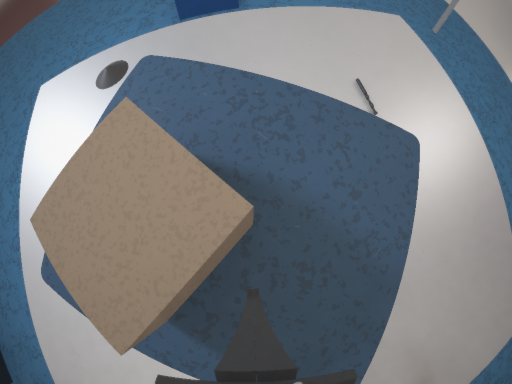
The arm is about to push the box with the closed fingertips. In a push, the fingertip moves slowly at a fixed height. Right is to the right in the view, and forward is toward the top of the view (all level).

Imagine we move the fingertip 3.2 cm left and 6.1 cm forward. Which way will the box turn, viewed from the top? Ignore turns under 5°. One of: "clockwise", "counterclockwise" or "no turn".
counterclockwise
